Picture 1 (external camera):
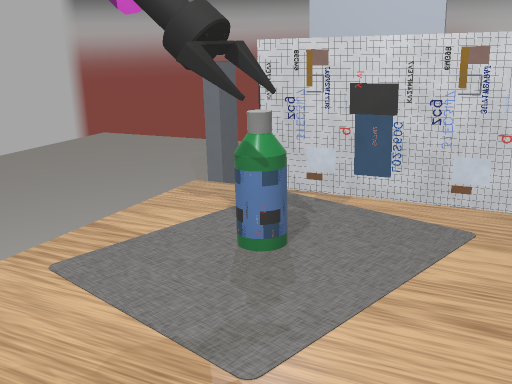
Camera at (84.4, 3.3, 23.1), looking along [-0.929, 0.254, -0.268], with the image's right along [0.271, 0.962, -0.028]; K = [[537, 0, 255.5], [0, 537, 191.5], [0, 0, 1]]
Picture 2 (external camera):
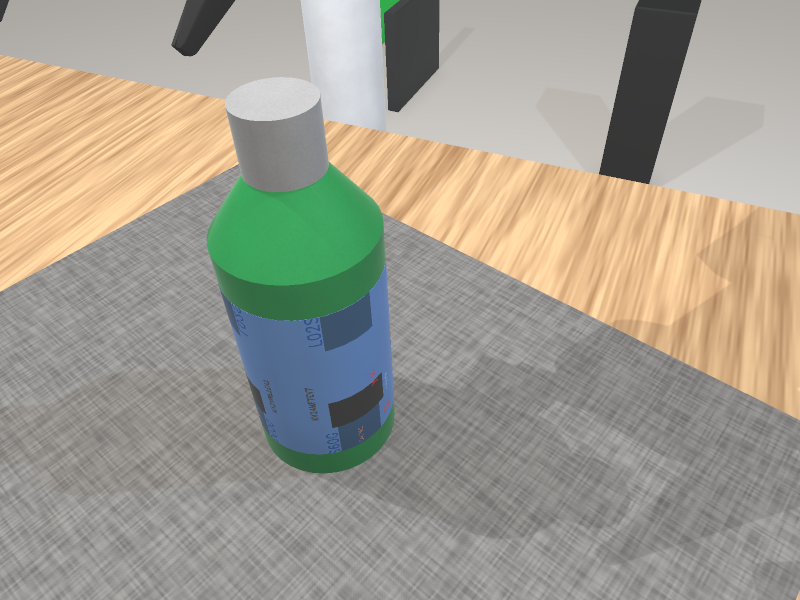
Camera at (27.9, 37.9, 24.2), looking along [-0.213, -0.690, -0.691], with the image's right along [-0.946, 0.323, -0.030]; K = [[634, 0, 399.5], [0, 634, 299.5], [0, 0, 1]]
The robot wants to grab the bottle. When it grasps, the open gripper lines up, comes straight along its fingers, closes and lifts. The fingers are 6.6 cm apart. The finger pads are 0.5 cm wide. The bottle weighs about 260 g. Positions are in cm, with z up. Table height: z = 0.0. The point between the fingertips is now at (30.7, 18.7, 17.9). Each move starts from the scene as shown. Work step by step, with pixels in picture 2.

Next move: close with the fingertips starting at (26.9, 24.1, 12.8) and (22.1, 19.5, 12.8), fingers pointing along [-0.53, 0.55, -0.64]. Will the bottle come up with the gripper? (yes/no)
Open fingertips: (288, 263) and (398, 150)
Their height above the table: 12.8 cm
Way in: clear.
The fingers overlap it by 4.7 cm from their tips.
Width at the pads: 2.6 cm
Once gripped, the pads press on it about 10° from head-on.
Weight: about 260 g
Center of mass: (312, 317)
The pads can hold that.
Answer: yes

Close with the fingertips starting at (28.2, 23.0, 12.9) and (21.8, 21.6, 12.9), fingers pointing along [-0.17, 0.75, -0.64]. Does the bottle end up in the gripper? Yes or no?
Open fingertips: (233, 252) and (427, 180)
Their height above the table: 12.9 cm
Way in: clear.
The fingers overlap it by 4.7 cm from their tips.
Width at the pads: 2.6 cm
Once gripped, the pads press on it about 10° from head-on.
Weight: about 260 g
Center of mass: (312, 317)
The pads can hold that.
Answer: Yes

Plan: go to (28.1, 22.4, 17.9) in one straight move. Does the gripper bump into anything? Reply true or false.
Path of the gripper's tip: (79, 33) to (192, 70)
Height above the table: 17.9 cm to 17.9 cm
Nothing is in the way.
Answer: false

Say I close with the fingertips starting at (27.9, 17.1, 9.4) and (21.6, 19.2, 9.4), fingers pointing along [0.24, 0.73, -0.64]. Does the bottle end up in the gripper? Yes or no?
Open fingertips: (240, 229) and (410, 223)
Their height above the table: 9.4 cm
Way in: clear.
The fingers overlap it by 1.4 cm from their tips.
They meet a corner or a slope.
That's too steep for friction to hold.
Answer: No

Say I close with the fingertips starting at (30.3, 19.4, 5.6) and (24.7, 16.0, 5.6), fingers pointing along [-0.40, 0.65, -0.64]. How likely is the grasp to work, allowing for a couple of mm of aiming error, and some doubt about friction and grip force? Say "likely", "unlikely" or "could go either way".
Open fingertips: (206, 351) and (323, 264)
Their height above the table: 5.6 cm
Way in: clear.
The fingers overlap it by 0.7 cm from their tips.
They meet a corner or a slope.
That's too steep for friction to hold.
Answer: unlikely
